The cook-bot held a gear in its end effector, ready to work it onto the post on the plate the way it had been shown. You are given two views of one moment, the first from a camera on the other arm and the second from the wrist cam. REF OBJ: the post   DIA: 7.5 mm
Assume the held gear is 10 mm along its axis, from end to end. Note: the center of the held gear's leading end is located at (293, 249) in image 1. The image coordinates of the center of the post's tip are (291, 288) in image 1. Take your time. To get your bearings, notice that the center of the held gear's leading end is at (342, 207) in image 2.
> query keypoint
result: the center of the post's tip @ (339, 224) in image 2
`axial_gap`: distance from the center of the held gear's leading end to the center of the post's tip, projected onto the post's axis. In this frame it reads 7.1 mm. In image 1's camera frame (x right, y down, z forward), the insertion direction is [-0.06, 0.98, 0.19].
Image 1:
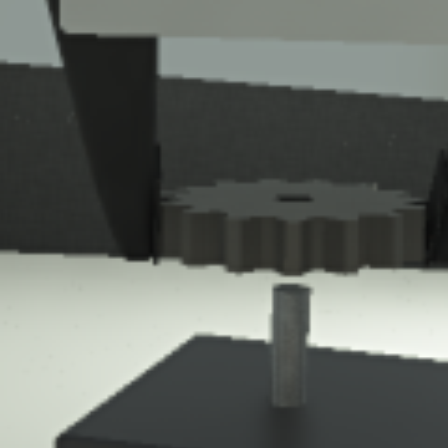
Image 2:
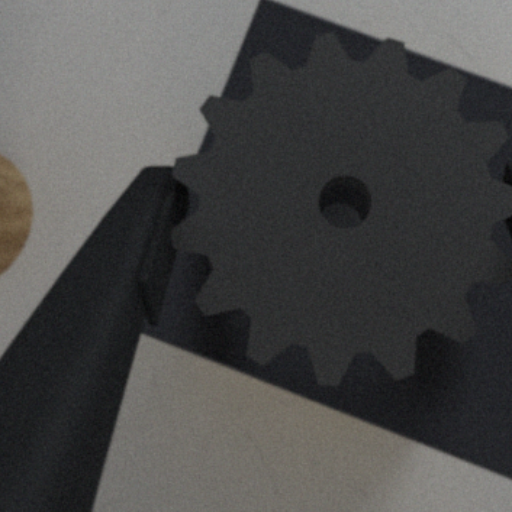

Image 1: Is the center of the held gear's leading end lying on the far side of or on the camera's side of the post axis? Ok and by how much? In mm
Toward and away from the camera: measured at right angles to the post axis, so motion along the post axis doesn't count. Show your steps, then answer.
Leading end at (293, 249), post at (291, 288)
Gap along the axis ≈ 7.1 mm
Pushed straight on, it lands at (291, 285)
Its miss has a component of 3.1 px away from the camera
Scale that way ≈ 1.17 px/mm
Offset = 3.1 / 1.17 = 2.6 mm
So: 2.6 mm to the far side
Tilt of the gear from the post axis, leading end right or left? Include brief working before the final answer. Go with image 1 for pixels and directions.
Leading end at (293, 249)
10 mm back along its center line: (294, 199)
If it were straight, that would be at (295, 199)
The difference has a component of 1.6 px left
At about 5.14 px/mm, that's 1.6 / 5.14 = 0.3 mm
Its rear end leans asin(0.3 / 10) = 2° that way, so its leading end points right
So: right
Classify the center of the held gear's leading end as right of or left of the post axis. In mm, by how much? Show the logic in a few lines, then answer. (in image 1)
Leading end at (293, 249), post at (291, 288)
Gap along the axis ≈ 7.1 mm
Pushed straight on, it lands at (291, 285)
Its miss has a component of 0.4 px left
Scale that way ≈ 5.11 px/mm
Offset = 0.4 / 5.11 = 0.1 mm
So: 0.1 mm left
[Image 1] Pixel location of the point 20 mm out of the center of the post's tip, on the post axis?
(296, 187)
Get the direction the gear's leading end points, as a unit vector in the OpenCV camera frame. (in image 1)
[-0.03, 0.98, 0.17]
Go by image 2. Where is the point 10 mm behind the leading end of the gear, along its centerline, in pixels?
(344, 201)
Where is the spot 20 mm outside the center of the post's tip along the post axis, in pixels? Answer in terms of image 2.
(347, 220)
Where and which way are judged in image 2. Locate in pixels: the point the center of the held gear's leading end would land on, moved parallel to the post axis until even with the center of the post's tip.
(340, 209)
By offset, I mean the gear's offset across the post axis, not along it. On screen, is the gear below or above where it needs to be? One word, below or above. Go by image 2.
above
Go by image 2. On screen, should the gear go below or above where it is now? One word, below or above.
below
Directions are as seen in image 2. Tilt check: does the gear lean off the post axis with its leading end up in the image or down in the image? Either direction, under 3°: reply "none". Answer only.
none
